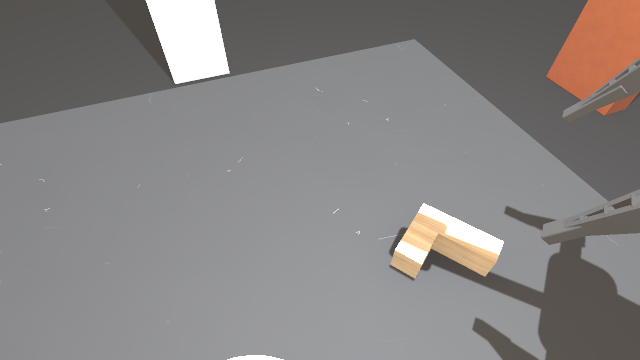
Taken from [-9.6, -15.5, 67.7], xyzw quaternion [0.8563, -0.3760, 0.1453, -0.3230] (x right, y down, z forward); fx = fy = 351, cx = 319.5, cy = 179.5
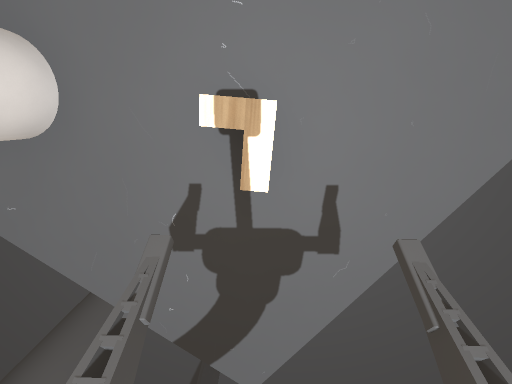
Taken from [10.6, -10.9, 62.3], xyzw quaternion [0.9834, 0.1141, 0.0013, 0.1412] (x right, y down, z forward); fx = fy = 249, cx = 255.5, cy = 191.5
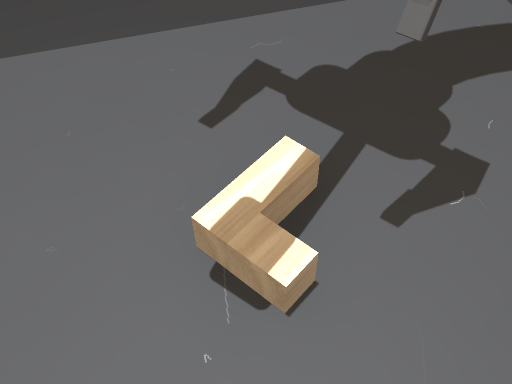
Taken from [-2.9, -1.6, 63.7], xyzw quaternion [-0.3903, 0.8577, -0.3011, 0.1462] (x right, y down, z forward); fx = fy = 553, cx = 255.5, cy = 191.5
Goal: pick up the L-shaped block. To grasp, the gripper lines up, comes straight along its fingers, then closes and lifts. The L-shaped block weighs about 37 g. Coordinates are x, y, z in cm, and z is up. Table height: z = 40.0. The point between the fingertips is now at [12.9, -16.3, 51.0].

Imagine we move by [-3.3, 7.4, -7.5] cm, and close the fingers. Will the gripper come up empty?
Yes

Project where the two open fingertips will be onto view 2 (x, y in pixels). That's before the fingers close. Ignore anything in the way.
[178, 87] and [335, 87]

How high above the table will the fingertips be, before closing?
3.5 cm

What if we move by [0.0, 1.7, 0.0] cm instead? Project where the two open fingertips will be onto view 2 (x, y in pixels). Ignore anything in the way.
[177, 206] and [408, 210]

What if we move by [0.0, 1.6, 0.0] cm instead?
[177, 209] and [406, 213]
